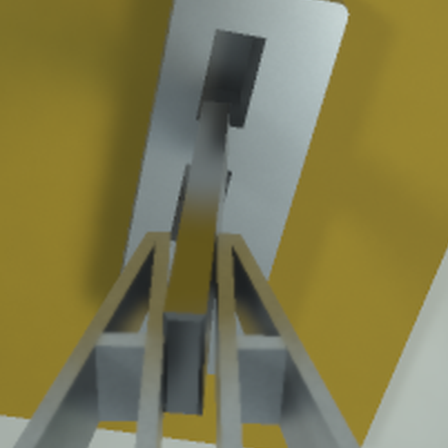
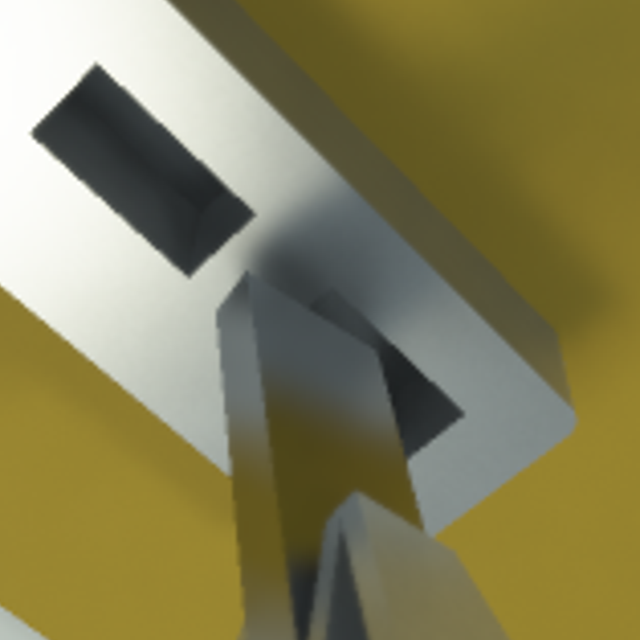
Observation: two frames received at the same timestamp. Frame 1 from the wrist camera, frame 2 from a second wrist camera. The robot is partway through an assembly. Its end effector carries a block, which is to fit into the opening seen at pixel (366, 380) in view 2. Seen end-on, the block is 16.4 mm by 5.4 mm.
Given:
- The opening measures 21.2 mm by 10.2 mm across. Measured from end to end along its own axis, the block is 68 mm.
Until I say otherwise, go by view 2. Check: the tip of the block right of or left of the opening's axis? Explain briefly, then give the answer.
Tip at (296, 328), opening at (366, 380)
Gap along the axis ≈ 4.4 mm
Pushed straight in, it lands at (298, 308)
Its miss has a component of 69.8 px left
Scale that way ≈ 9.4 px/mm
Offset = 69.8 / 9.4 = 7.4 mm
Final answer: Left
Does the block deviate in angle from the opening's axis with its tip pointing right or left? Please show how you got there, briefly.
Tip at (296, 328)
30 mm back along its center line: (327, 494)
If it were straight, that would be at (286, 496)
The difference has a component of 41.2 px right
At about 11.61 px/mm, that's 41.2 / 11.61 = 3.5 mm
Its rear end leans asin(3.5 / 30) = 7° that way, so its tip points left
Final answer: Left
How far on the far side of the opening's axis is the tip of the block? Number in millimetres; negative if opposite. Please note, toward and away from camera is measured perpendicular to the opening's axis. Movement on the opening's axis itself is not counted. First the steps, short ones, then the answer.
View 2: tip at (296, 328), opening at (366, 380)
View 1: tip at (215, 137), opening at (230, 80)
Let g be the gap along the axis, d the offset away from view 2's camera, and s the offset to the right in view 2
s ≈ -7.4 mm
In view 2 it looks -5.4 mm out along the axis: 0.5 g + 0.86 d + 0.04 s = -5.4
In view 1 it looks 11.5 mm out along the axis: 0.46 g - 0.45 d - 0.77 s = 11.5
Solving: g = 4.3 mm, d = -8.5 mm
Final answer: -8.5
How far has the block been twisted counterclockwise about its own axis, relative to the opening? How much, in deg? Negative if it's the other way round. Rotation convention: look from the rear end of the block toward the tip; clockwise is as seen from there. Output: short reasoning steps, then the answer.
Across its tip, its midline runs from (235, 291) to (355, 364)
Matched to the opening, that would run from (243, 282) to (347, 372)
So it's rolled about 10° counterclockwise
Final answer: 10
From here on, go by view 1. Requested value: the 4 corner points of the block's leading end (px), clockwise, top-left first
(206, 103), (227, 104), (224, 170), (204, 169)
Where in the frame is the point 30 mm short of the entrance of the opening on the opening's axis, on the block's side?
(234, 160)
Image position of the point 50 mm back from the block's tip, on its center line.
(195, 282)
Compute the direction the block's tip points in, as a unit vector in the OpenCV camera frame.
[0.07, -0.39, 0.92]
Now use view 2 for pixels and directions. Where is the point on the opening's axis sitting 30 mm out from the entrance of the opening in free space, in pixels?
(368, 547)
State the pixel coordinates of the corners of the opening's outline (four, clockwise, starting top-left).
(263, 346), (332, 286), (466, 413), (397, 467)
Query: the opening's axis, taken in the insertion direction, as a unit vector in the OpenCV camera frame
[0.00, -0.59, 0.81]
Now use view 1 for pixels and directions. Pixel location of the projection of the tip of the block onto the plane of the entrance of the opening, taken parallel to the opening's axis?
(215, 126)
